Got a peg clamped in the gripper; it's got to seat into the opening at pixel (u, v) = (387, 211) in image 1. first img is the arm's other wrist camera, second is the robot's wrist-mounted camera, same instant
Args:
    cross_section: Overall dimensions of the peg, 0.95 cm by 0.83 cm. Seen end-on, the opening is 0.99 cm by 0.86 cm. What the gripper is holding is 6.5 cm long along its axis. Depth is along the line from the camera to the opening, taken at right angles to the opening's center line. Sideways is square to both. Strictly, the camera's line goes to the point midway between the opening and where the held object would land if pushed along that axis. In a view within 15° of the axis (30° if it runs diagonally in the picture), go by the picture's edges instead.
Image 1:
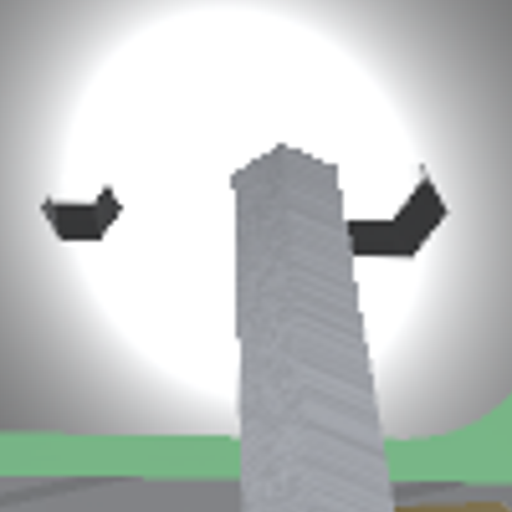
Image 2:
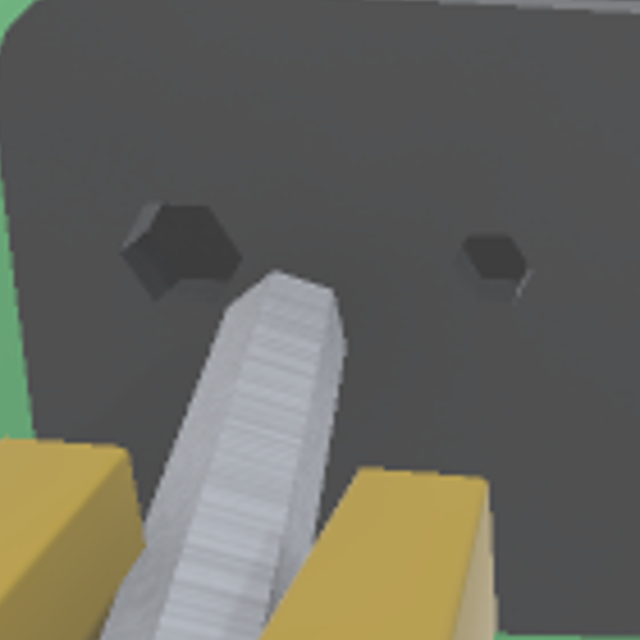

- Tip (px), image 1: (286, 196)
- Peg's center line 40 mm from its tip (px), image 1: (316, 495)
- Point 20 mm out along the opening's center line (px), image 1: (458, 338)
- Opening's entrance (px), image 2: (181, 255)
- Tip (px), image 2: (287, 326)
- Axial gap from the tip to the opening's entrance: 5.3 mm
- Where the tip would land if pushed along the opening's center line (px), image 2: (303, 306)
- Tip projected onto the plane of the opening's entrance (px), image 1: (273, 167)

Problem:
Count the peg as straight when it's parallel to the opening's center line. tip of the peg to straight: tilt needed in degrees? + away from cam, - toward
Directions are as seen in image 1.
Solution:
-5°

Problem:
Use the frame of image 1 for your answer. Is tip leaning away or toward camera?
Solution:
away

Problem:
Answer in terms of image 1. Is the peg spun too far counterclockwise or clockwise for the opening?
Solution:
Clockwise

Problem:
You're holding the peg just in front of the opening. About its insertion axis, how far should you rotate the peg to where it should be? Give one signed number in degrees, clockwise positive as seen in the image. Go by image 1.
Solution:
-20°

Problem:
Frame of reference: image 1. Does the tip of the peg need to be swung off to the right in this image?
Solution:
No.

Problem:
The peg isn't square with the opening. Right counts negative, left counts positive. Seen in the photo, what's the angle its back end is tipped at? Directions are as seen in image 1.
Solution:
8°

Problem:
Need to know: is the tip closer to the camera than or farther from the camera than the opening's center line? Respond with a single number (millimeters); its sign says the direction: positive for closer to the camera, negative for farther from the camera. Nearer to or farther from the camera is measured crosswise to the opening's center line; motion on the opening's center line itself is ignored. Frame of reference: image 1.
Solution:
8.1

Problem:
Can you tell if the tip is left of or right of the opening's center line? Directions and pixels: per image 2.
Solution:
Right

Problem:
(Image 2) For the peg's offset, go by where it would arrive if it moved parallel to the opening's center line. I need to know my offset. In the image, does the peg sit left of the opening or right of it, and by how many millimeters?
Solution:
Right of it, 9.4 mm
